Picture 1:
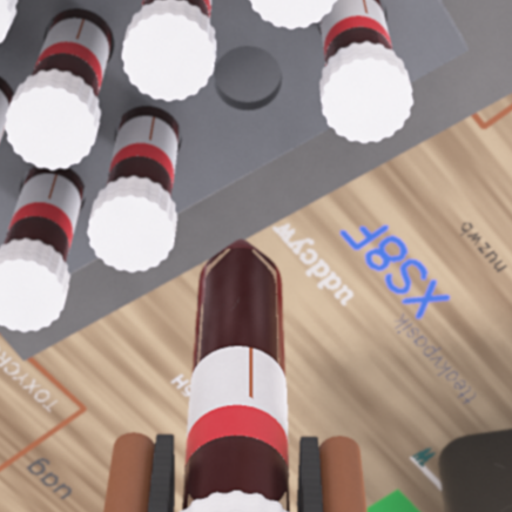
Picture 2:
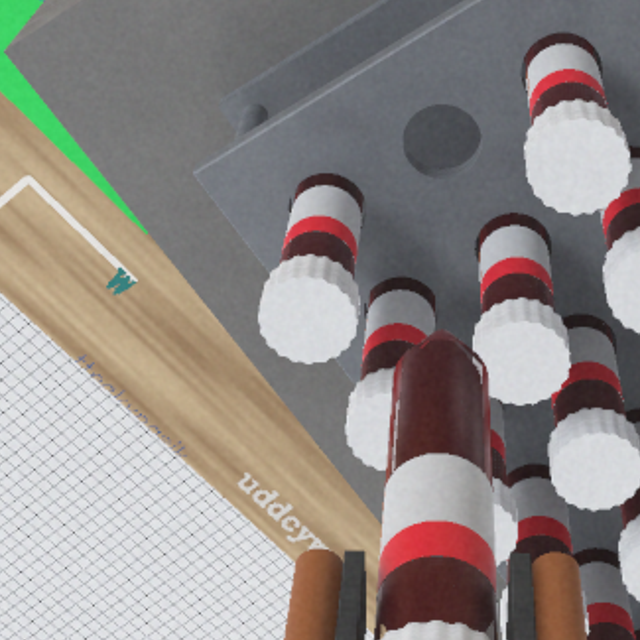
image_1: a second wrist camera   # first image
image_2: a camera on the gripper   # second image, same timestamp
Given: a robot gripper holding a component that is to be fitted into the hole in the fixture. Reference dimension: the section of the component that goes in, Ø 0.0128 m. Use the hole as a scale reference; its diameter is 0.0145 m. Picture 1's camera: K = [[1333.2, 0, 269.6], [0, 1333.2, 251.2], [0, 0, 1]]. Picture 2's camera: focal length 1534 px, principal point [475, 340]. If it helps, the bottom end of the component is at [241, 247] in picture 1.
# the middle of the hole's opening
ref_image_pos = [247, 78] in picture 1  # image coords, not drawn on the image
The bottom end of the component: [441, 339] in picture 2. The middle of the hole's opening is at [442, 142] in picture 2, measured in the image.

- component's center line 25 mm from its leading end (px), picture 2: [439, 435]
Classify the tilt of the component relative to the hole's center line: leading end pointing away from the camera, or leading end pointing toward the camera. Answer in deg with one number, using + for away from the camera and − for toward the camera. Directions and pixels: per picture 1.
0.1
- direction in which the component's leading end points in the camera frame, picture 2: [-0.01, -0.49, 0.87]
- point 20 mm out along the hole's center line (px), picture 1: [246, 116]
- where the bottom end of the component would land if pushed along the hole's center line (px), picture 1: [244, 77]
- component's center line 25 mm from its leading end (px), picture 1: [239, 331]
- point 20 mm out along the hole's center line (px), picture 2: [441, 185]
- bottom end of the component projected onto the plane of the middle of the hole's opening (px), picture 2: [445, 143]
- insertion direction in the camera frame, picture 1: [-0.01, -0.49, 0.87]
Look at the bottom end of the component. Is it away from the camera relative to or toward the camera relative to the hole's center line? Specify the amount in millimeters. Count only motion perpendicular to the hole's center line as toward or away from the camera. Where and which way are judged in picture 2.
0.3 mm away
